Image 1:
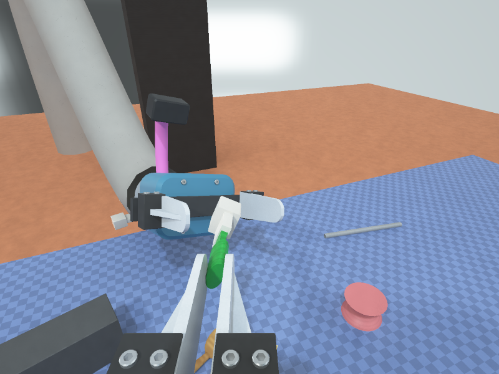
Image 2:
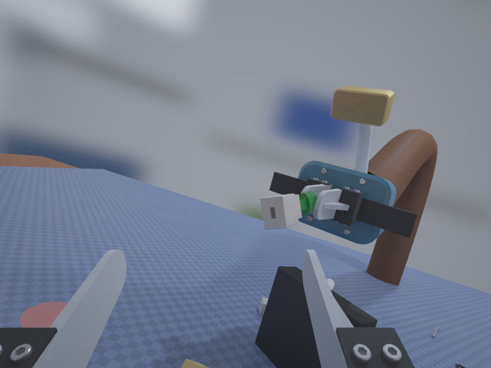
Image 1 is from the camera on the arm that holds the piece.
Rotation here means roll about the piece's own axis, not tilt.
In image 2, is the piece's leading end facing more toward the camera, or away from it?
toward

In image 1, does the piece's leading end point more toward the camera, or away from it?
away

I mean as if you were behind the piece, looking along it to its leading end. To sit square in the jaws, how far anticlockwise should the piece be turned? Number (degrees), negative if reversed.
24

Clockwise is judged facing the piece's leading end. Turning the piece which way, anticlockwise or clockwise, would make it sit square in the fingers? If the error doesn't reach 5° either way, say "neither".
clockwise
